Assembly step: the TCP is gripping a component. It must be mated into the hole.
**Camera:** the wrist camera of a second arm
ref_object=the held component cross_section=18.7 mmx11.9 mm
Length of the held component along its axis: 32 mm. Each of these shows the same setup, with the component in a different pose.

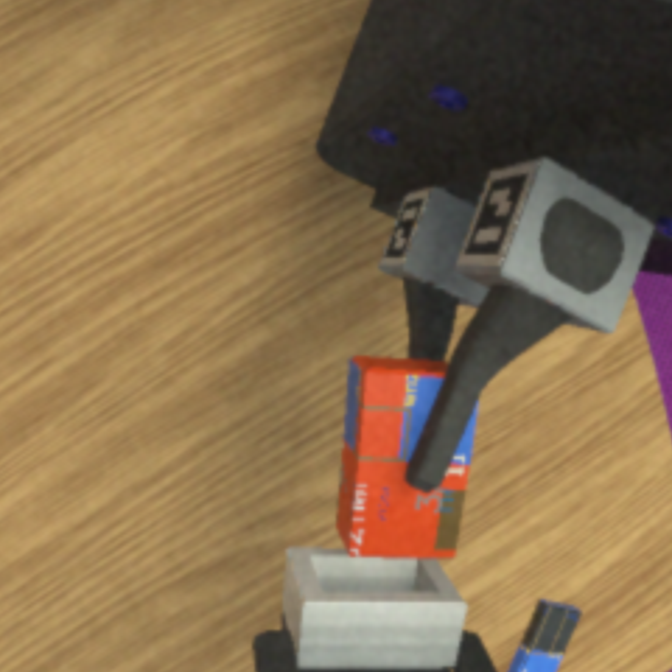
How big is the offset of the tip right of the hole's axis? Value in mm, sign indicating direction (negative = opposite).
+2.9
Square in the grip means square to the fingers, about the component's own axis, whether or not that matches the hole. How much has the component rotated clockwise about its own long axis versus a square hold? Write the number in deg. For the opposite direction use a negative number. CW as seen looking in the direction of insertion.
0
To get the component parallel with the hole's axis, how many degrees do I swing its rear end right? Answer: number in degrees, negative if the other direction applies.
0
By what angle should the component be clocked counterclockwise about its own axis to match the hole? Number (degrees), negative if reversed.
0

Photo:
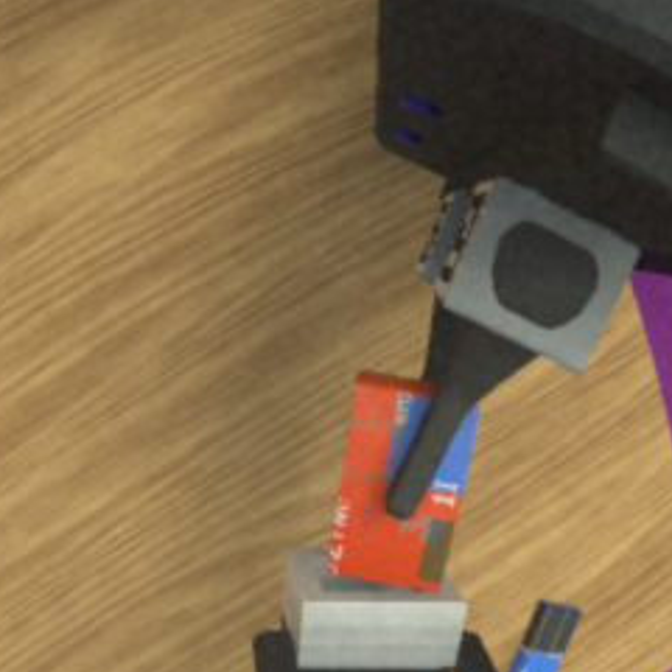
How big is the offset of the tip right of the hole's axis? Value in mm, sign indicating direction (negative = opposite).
+1.4
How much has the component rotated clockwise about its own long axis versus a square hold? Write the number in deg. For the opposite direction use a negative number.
0
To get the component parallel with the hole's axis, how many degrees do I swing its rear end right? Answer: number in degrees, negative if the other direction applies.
-4
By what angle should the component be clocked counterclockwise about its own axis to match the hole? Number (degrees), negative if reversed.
+14

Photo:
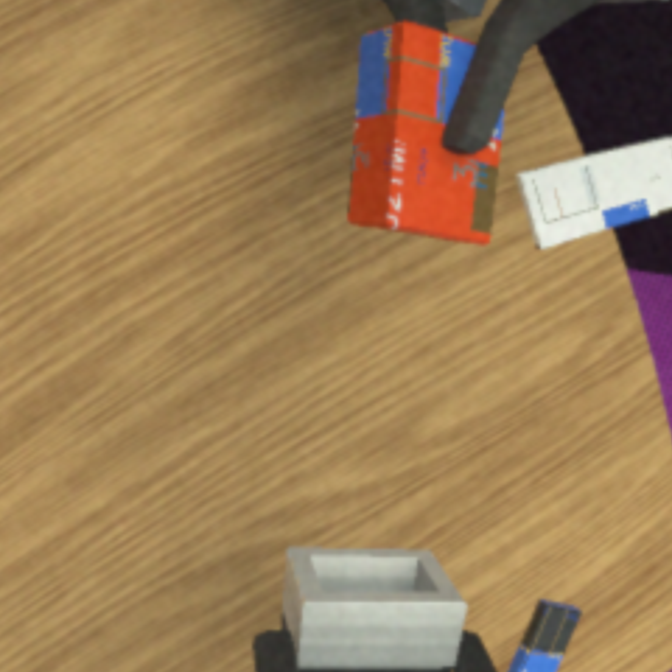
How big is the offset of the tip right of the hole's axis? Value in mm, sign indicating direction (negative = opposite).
+2.0
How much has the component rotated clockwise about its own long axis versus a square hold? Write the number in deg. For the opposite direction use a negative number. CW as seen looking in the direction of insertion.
0
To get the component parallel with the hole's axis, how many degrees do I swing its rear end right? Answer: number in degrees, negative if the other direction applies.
-3
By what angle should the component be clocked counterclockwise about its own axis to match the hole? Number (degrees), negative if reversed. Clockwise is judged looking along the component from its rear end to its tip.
-17

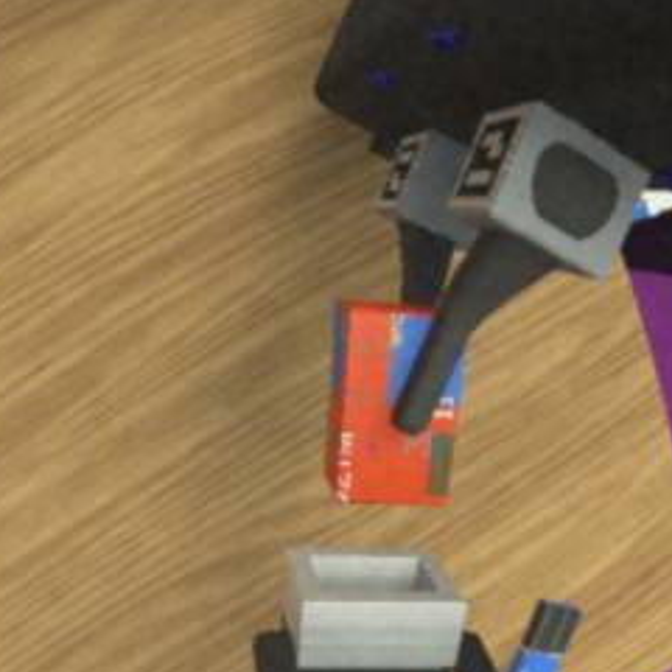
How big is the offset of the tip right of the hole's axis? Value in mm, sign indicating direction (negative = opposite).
0.0
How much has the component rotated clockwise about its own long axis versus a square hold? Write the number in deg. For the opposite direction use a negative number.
0
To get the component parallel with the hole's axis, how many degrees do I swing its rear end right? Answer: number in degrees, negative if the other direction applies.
0
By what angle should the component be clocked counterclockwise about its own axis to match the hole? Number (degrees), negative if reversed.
0

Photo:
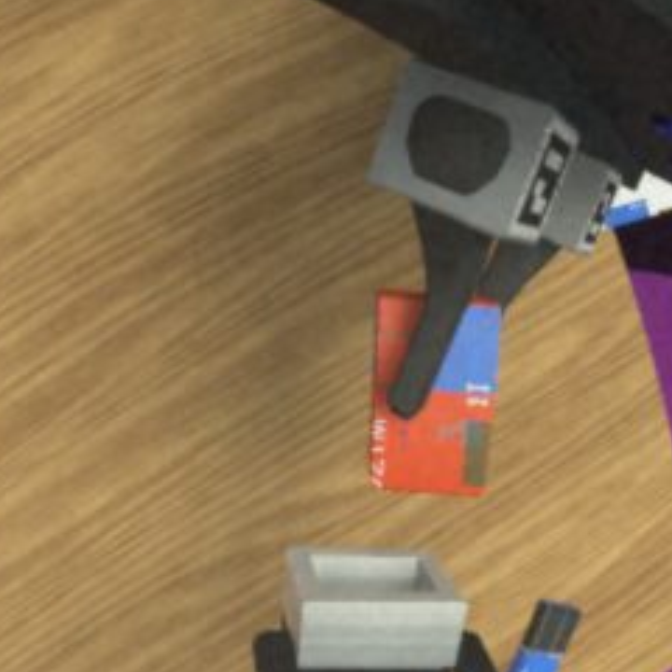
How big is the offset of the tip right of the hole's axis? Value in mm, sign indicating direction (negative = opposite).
+6.6
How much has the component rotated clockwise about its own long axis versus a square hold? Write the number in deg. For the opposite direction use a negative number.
-28
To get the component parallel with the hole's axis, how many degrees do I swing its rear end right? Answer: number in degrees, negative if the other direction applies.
+2
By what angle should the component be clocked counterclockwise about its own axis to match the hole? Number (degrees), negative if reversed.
+11

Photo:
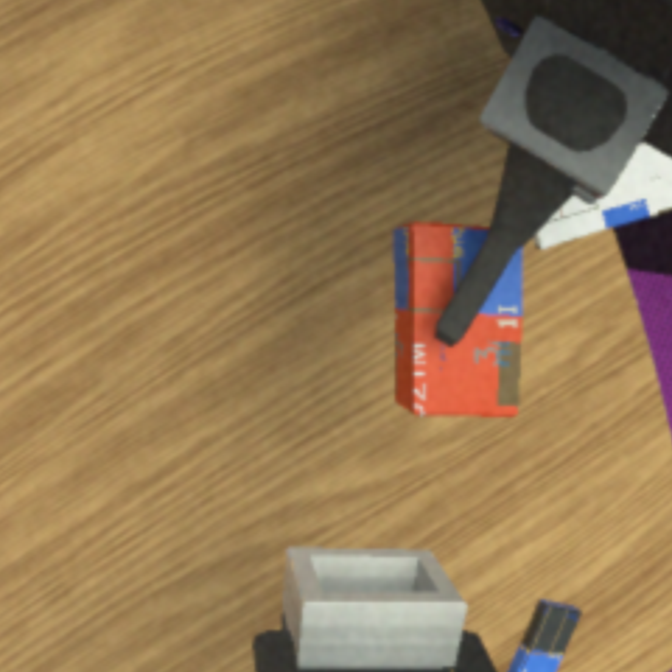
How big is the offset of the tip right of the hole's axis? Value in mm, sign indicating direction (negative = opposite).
+10.6
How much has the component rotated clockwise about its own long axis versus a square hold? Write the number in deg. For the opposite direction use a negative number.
-28
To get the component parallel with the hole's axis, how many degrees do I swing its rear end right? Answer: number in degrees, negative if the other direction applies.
+5
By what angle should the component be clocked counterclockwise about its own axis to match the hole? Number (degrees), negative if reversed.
0

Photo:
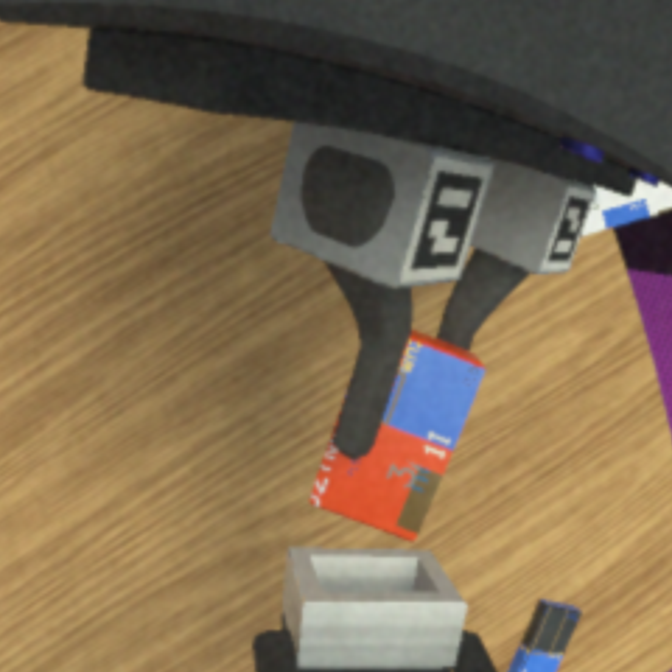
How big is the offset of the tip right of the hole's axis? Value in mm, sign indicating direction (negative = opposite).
-3.2
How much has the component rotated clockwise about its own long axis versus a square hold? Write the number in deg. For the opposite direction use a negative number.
-29
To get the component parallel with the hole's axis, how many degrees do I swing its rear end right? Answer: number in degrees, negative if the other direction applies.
-14
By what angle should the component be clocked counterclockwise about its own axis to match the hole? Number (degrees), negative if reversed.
+15

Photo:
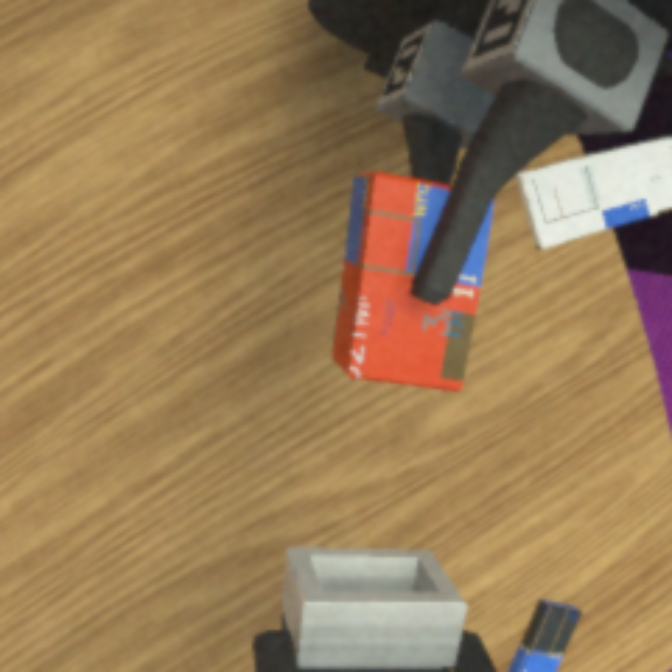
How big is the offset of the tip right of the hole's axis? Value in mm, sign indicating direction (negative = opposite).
0.0
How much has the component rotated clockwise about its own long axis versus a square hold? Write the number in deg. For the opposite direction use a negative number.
0
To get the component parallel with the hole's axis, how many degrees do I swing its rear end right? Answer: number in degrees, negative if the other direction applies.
-4
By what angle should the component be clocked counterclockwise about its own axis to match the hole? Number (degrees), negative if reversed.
-2
